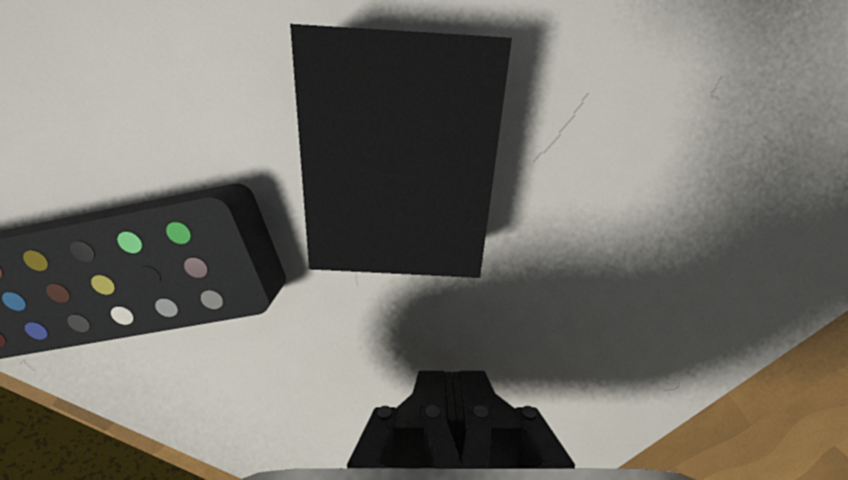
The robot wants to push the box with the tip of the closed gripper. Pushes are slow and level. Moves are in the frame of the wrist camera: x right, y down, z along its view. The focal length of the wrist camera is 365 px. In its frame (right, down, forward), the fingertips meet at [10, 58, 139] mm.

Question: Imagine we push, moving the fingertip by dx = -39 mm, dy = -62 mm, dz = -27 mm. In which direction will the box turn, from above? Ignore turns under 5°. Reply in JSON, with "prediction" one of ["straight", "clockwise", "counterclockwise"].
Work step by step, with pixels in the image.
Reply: The push goes from [451, 391] to [331, 224].
In the image, it goes mostly up.
The center of mass is at [400, 158].
The push's line passes left of the center of mass.
Pushing up, left of the center of mass, turns it clockwise.
Answer: {"prediction": "clockwise"}

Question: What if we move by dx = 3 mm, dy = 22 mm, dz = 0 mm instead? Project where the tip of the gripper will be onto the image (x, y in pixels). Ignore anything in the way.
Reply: [457, 450]

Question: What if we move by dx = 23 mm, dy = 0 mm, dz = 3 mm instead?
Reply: [510, 388]

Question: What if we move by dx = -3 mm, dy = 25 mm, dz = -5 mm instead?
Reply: [444, 465]
